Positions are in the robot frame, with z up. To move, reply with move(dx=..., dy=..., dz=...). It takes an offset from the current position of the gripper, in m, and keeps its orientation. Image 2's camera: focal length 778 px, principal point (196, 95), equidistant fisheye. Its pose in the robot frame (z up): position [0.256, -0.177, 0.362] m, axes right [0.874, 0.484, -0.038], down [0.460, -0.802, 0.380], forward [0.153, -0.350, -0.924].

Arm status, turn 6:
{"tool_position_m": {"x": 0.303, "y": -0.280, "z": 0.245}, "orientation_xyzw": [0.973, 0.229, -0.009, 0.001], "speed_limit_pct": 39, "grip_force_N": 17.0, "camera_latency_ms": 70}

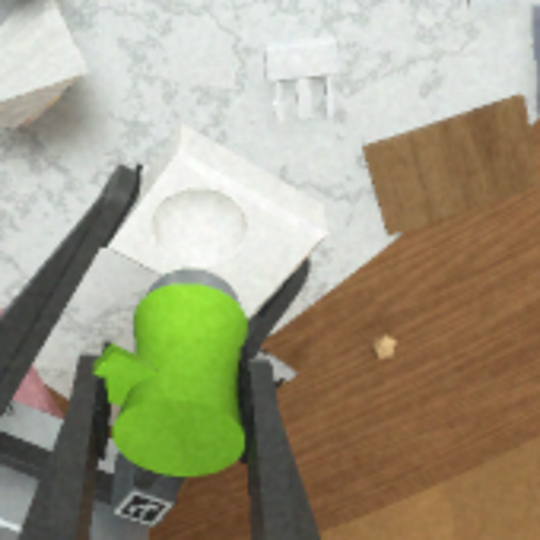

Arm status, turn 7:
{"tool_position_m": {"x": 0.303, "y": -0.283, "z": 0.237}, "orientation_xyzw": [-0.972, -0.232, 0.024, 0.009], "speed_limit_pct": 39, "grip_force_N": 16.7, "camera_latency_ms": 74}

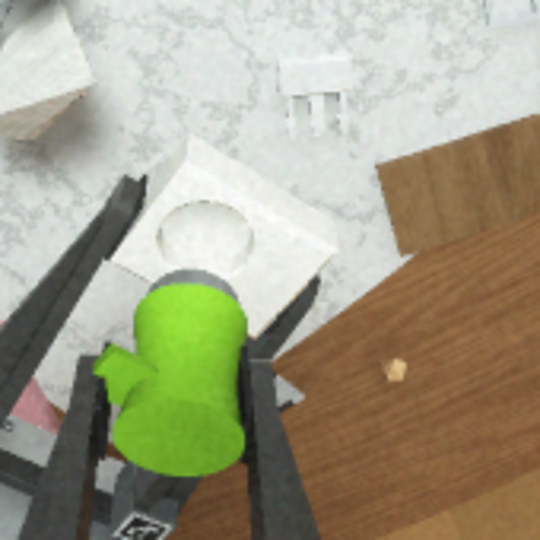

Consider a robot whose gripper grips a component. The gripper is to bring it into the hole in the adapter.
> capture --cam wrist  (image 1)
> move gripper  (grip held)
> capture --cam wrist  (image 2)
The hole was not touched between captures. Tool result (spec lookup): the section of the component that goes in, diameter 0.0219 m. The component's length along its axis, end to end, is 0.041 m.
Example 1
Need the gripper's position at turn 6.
{"x": 0.303, "y": -0.280, "z": 0.245}
